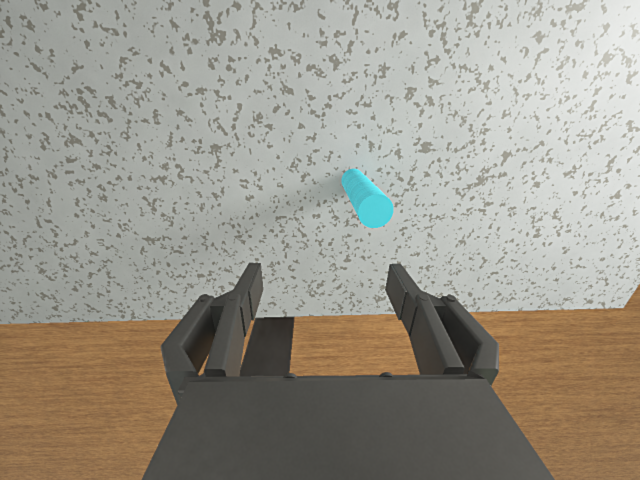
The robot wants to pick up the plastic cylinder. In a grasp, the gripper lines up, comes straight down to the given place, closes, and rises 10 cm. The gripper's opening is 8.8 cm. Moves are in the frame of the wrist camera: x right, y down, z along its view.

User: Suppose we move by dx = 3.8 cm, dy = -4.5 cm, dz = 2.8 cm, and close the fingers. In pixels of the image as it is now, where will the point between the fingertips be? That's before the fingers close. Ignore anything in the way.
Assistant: (370, 216)

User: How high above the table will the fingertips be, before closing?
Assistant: 9.3 cm

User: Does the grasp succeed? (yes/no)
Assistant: yes

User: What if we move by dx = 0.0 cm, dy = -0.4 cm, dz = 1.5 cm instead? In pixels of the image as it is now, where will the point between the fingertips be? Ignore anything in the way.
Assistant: (324, 268)

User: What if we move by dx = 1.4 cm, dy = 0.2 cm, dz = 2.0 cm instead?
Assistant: (342, 275)

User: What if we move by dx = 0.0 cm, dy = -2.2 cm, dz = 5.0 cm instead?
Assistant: (324, 244)

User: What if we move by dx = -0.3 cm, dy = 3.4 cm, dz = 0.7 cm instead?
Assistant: (321, 321)
